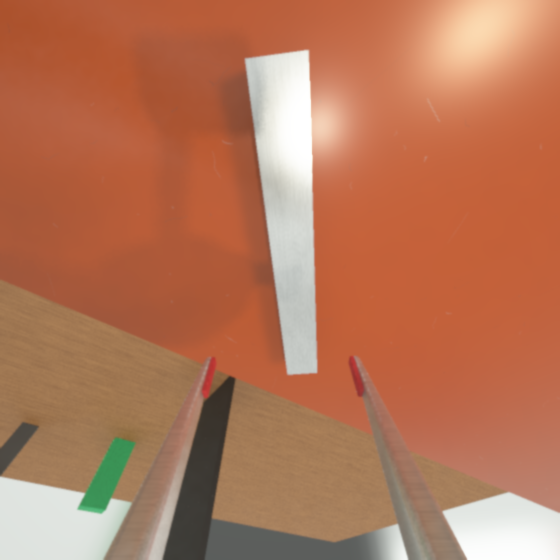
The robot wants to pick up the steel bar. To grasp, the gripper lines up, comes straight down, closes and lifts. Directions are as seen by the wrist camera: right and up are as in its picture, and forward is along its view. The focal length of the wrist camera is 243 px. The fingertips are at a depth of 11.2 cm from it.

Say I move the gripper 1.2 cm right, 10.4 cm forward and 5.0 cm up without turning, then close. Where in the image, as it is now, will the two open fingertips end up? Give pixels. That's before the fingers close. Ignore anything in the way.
[259, 264] and [328, 264]

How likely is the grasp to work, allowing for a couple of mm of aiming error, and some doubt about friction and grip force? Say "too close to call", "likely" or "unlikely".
too close to call
